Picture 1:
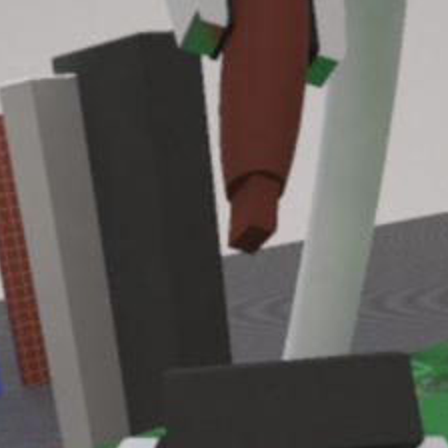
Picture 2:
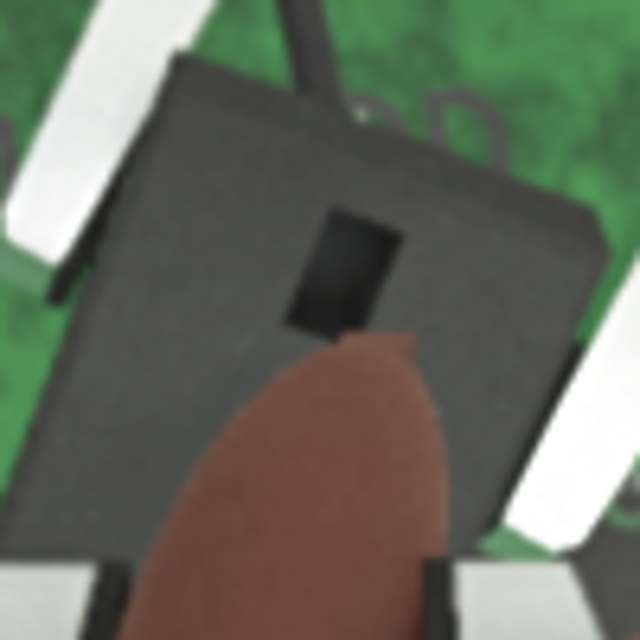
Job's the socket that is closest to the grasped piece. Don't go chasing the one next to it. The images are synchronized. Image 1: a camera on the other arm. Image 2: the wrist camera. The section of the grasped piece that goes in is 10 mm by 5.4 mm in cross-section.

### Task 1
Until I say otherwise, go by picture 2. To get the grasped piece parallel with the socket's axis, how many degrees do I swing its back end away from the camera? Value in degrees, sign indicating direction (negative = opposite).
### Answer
4
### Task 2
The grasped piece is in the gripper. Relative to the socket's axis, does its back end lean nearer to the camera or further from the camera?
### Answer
Nearer
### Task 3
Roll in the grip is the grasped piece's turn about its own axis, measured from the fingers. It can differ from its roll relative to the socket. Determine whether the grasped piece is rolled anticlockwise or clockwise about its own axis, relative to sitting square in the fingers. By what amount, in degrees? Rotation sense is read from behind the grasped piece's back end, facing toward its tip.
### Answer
0°
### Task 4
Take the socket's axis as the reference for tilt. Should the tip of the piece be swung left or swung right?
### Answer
It should be swung left.
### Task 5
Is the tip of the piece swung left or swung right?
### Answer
It's swung right.
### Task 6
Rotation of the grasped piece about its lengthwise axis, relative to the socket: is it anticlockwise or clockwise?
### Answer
Anticlockwise
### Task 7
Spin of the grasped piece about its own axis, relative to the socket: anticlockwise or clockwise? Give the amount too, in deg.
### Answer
23° anticlockwise
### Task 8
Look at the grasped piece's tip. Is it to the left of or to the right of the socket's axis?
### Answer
Right
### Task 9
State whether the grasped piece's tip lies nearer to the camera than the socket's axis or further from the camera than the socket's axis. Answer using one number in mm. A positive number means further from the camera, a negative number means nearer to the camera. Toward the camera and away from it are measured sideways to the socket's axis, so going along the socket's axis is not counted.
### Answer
1
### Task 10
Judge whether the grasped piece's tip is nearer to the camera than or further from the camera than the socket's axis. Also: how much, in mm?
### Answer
1 mm further
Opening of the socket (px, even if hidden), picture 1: (282, 378)
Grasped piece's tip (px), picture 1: (251, 240)
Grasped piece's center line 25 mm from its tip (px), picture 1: (259, 127)
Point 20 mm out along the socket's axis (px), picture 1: (269, 275)
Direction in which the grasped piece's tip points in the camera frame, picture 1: [-0.06, 0.94, -0.34]
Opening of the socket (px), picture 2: (343, 279)
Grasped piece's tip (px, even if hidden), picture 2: (382, 396)
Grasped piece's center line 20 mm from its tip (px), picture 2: (344, 481)
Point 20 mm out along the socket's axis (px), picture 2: (347, 358)
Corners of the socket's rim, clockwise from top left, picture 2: (331, 204), (406, 233), (355, 352), (280, 324)
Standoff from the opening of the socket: 27 mm
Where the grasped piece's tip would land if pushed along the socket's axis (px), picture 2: (372, 284)
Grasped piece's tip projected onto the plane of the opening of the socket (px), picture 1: (268, 378)
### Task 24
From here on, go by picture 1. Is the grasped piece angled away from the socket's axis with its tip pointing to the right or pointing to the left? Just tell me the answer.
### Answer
Left
